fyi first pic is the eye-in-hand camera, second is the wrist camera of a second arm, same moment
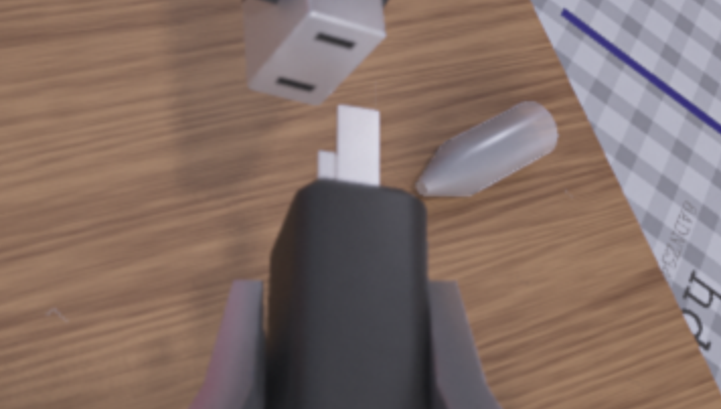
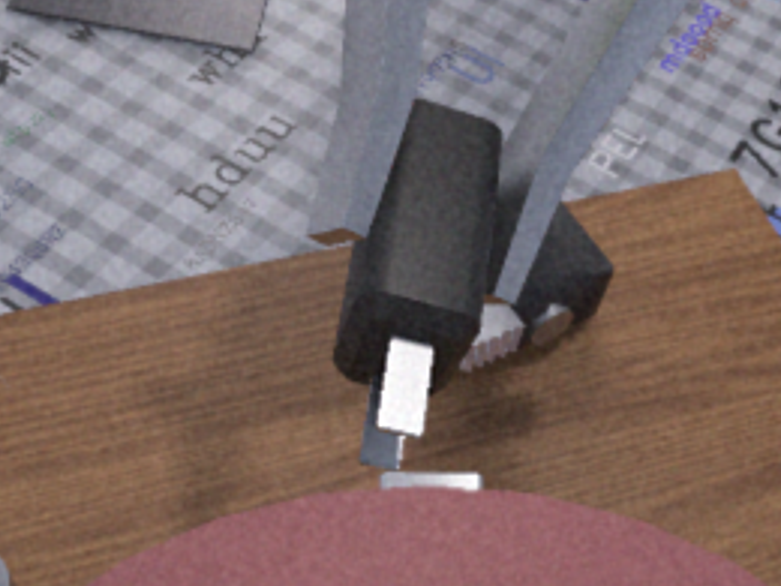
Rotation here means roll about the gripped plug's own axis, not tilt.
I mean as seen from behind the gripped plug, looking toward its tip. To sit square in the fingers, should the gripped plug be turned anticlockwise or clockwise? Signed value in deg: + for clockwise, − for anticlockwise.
-14
